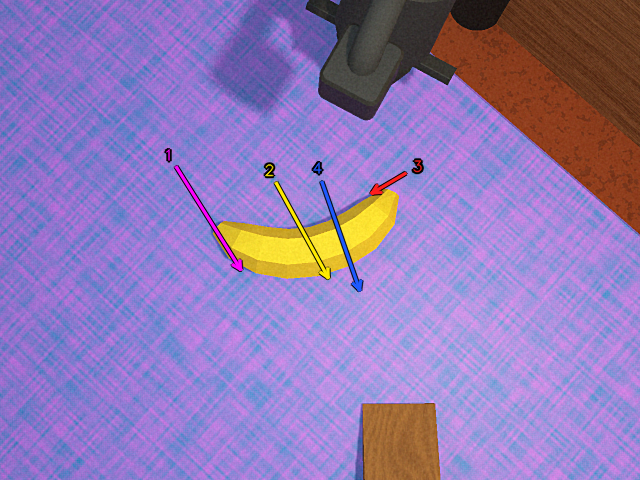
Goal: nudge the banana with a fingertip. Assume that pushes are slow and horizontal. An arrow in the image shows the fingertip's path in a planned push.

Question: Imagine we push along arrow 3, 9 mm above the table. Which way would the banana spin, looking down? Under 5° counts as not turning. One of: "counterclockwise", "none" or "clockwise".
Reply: none

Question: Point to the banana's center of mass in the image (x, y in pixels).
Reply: [312, 241]
